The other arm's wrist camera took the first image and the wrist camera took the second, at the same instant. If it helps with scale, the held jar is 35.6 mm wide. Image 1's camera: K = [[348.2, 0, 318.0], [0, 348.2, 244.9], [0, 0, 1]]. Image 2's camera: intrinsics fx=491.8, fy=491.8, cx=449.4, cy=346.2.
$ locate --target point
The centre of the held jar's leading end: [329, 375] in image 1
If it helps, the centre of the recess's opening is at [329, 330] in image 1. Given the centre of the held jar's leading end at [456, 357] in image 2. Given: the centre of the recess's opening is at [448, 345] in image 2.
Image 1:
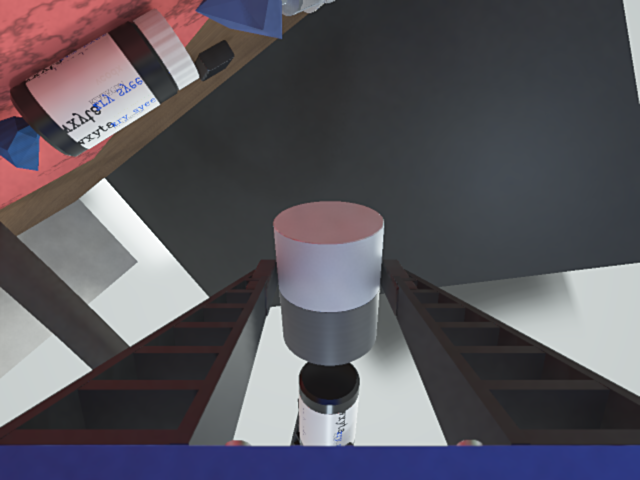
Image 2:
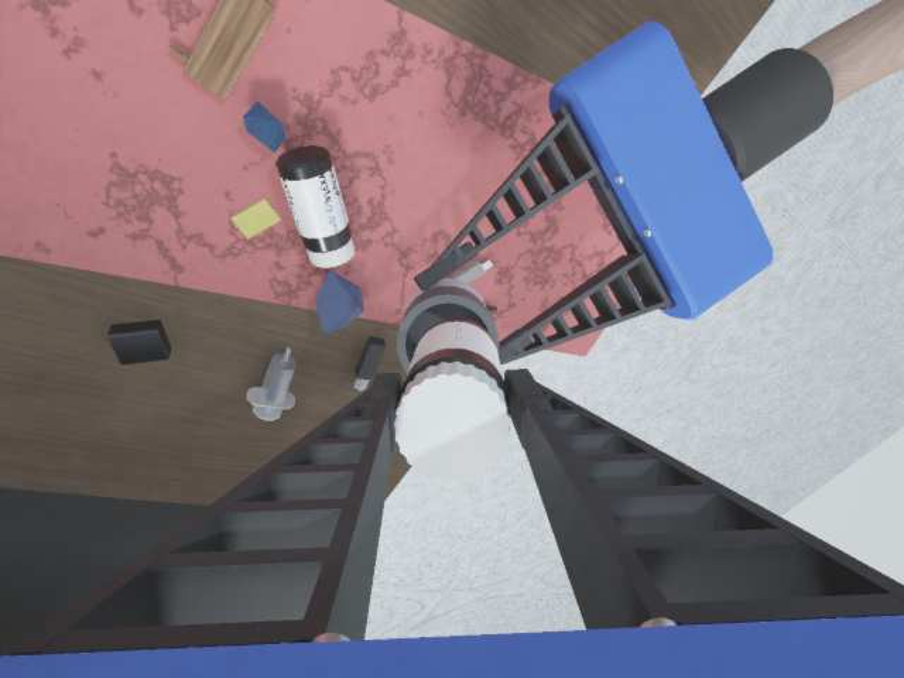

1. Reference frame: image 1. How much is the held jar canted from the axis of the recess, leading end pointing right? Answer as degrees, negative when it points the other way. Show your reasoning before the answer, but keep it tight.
Leading end at [329, 375]
50 mm back along its center line: [327, 429]
If it were straight, that would be at [329, 432]
The difference has a component of 2.3 px left
At about 1.56 px/mm, that's 2.3 / 1.56 = 1.5 mm
Its tail end leans asin(1.5 / 50) = 2° that way, so its leading end points right
Final answer: 2
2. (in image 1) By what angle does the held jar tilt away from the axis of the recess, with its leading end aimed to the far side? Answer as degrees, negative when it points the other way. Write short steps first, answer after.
Leading end at [329, 375]
50 mm back along its center line: [327, 429]
If it were straight, that would be at [329, 432]
The difference has a component of 3.0 px to the far side
At about 1.44 px/mm, that's 3.0 / 1.44 = 2.1 mm
Its tail end leans asin(2.1 / 50) = 2° that way, so its leading end points to the near side
Final answer: -2
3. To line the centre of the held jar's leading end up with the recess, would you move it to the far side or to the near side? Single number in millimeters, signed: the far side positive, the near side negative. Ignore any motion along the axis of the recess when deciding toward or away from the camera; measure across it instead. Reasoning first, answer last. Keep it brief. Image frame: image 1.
Image 1: leading end at [329, 375], recess at [329, 330]
Image 2: leading end at [456, 357], recess at [448, 345]
Let g be the gap along the axis, d the offset away from image 1's camera, and s the offset to the right in image 1
s ≈ -0.4 mm
In image 1 it looks 25.5 mm out along the axis: 0.76 g - 0.65 d = 25.5
In image 2 it looks 3.4 mm across the axis (right is positive): -0.86 d + 0.51 s = 3.4
Solving: g = 30.0 mm, d = -4.2 mm
Final answer: 4.2
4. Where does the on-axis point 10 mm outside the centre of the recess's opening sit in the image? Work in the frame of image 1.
[329, 344]
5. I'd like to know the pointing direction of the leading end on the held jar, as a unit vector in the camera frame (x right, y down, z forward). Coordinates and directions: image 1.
[0.01, -0.87, -0.49]
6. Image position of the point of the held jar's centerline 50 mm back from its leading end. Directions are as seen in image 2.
[454, 397]
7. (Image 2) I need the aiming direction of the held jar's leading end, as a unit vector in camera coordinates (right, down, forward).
[0.03, -0.26, 0.97]
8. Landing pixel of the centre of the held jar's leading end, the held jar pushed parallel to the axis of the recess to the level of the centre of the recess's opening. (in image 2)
[454, 340]
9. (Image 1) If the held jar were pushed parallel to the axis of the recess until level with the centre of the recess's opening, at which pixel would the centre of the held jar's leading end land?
[328, 335]
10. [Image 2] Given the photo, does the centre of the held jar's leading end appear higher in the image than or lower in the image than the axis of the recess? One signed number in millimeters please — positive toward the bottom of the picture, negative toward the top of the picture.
-2.6
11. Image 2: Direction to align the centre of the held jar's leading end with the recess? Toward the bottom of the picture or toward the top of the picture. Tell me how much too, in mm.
Down, 2.6 mm
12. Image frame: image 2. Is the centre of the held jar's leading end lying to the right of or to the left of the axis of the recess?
Right
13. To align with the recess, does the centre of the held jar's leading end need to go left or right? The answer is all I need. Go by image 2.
Left
